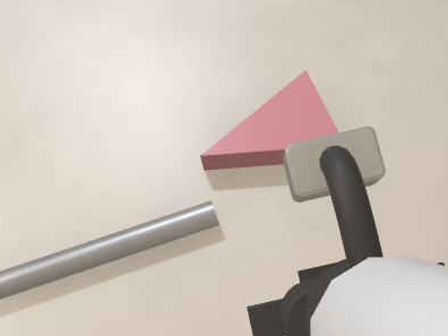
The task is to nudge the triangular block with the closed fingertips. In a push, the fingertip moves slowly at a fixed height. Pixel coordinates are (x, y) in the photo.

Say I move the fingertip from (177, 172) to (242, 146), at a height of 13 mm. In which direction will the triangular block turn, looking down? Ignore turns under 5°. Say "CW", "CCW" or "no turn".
no turn
